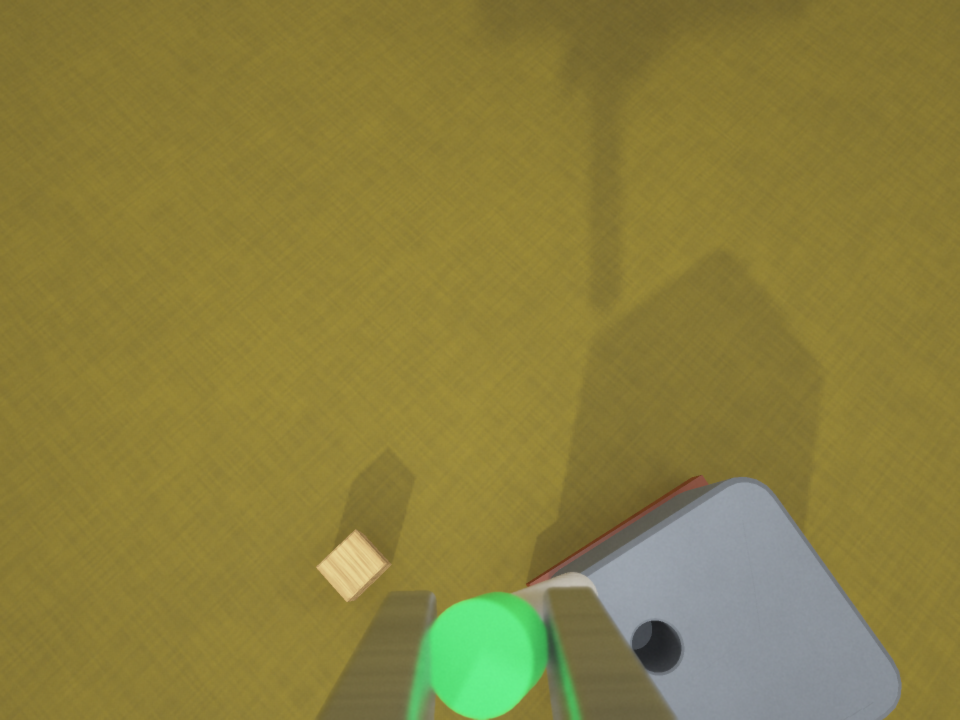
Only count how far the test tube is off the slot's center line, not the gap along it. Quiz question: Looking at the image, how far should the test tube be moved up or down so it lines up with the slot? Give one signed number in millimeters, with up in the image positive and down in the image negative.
-13 mm
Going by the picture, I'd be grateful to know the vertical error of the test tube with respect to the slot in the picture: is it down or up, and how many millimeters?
Up, 13 mm
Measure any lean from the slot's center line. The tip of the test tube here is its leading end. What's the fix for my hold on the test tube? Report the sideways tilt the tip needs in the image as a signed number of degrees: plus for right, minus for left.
-13°
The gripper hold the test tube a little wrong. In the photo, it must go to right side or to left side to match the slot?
Right side
